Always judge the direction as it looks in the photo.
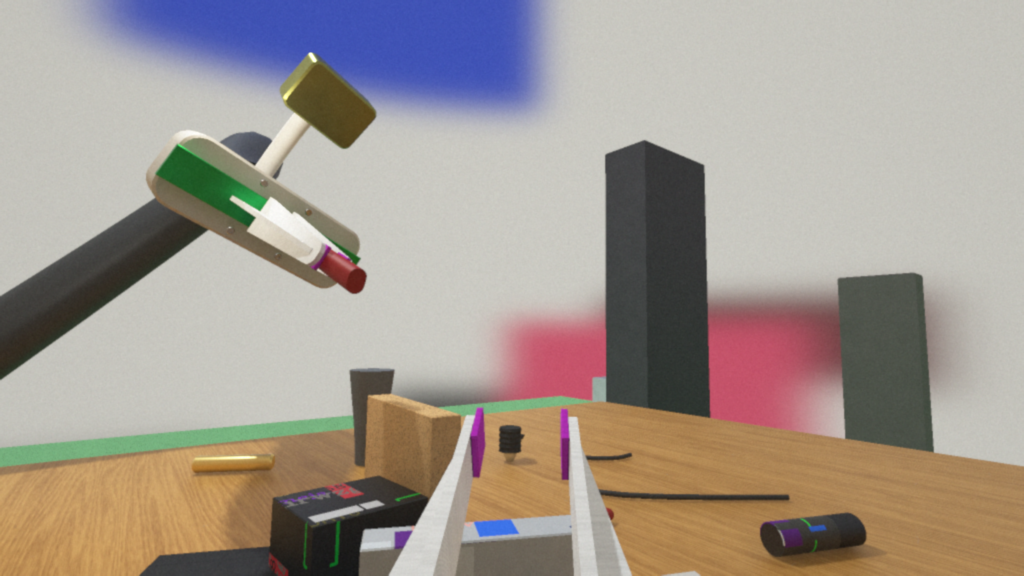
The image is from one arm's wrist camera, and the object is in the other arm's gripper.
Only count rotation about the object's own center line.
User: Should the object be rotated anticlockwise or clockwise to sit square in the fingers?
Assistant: Clockwise
